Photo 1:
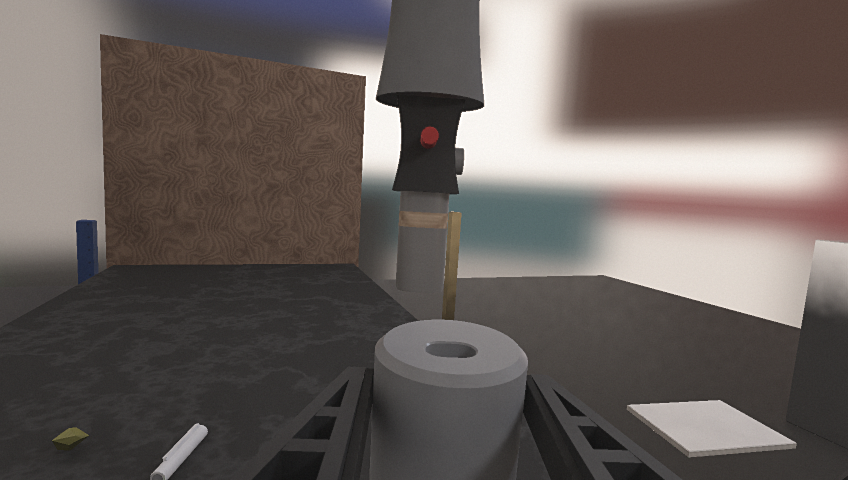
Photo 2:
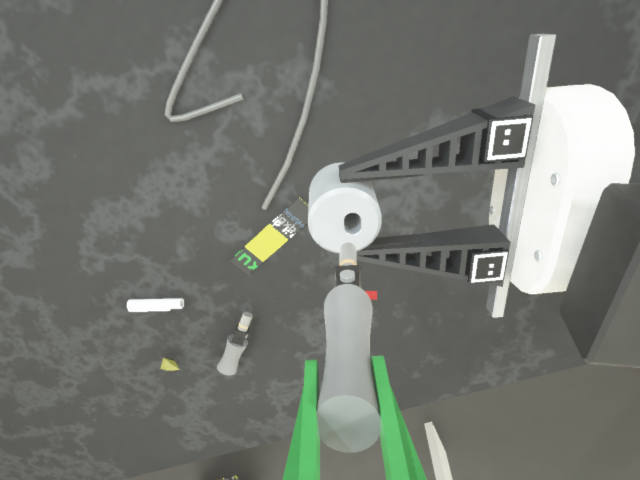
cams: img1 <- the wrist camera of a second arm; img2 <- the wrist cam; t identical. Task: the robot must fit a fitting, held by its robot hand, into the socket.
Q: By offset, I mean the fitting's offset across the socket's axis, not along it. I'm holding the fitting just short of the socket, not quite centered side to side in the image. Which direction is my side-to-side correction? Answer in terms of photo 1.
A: Rightward.

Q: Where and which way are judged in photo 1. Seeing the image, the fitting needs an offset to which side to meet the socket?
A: The right

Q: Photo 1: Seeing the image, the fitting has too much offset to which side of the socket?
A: The left

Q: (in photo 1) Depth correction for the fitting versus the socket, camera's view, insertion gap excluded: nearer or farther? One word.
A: nearer

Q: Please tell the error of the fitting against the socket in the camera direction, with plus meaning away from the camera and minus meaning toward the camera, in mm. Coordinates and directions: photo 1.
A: +2.4 mm

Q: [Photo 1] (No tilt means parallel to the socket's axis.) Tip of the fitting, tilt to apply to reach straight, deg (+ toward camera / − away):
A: -4°
